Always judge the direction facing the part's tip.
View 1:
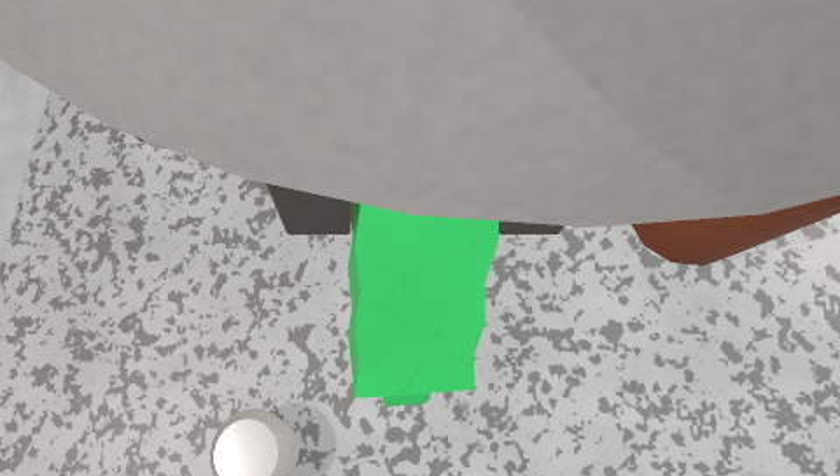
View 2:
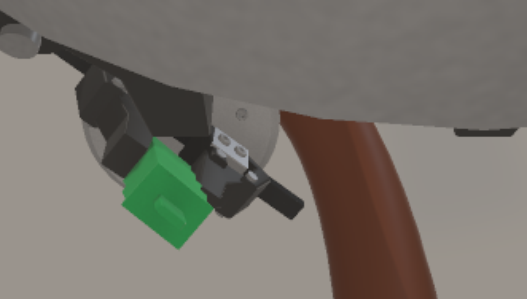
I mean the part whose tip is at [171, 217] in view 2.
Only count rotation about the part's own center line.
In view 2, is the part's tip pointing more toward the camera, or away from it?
toward
